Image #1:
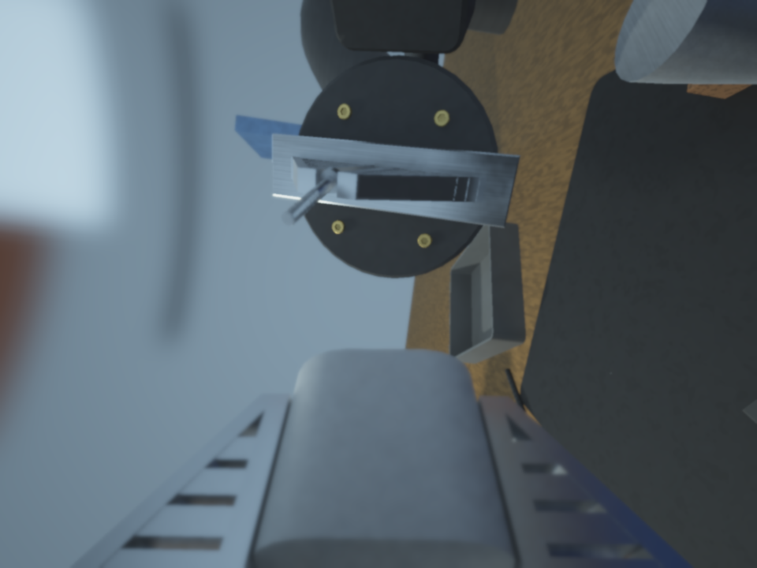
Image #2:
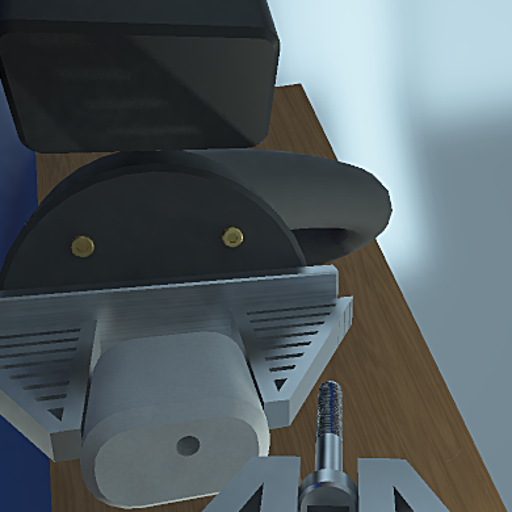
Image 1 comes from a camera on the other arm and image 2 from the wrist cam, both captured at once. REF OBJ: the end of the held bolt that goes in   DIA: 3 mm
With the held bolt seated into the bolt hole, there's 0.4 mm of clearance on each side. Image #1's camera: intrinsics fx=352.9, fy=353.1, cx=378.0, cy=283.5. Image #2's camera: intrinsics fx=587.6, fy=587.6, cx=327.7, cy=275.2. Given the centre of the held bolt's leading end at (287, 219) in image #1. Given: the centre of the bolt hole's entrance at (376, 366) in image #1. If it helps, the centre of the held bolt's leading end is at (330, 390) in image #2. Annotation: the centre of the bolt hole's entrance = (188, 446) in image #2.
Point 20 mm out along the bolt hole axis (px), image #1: (378, 297)
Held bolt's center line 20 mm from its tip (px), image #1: (330, 181)
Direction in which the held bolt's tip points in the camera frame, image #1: [-0.32, 0.58, -0.75]
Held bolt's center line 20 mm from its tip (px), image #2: (328, 494)
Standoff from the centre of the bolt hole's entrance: 20.2 mm
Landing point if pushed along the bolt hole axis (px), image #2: (293, 327)
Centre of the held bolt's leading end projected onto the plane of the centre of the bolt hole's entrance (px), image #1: (257, 280)
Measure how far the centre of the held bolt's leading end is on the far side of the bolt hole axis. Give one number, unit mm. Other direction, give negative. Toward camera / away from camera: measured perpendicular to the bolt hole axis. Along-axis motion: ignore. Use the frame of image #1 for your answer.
-14.3
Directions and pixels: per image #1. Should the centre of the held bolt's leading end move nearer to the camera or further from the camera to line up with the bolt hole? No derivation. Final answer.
Further
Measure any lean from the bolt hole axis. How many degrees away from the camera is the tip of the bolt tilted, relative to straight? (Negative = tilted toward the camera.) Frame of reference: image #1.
6°
